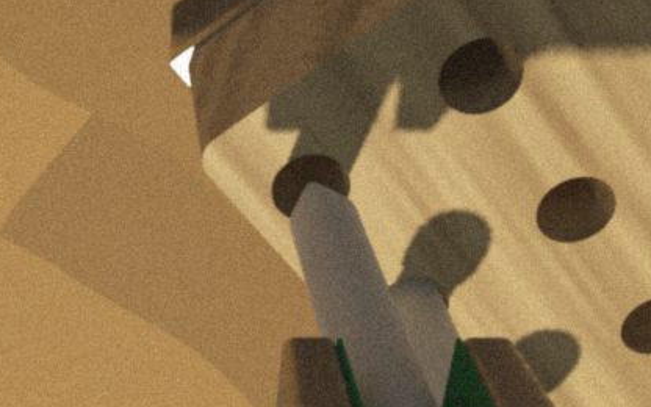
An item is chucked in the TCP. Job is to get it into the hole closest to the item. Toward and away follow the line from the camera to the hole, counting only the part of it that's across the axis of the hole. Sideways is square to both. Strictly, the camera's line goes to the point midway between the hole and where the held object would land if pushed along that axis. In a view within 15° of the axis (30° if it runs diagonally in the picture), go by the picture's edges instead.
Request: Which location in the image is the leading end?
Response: (312, 189)
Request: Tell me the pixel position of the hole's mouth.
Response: (310, 188)
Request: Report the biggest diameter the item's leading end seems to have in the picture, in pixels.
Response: 17
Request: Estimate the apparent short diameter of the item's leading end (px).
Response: 14
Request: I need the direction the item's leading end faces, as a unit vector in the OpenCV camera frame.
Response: [0.00, -0.47, 0.88]
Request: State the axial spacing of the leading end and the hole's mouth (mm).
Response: 2
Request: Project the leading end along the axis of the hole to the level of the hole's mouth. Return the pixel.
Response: (311, 184)
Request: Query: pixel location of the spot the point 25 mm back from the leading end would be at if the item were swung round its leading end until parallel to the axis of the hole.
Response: (339, 264)
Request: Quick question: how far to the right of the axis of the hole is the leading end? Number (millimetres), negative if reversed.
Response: 0
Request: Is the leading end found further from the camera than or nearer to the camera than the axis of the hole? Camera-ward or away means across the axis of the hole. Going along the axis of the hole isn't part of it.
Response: Nearer
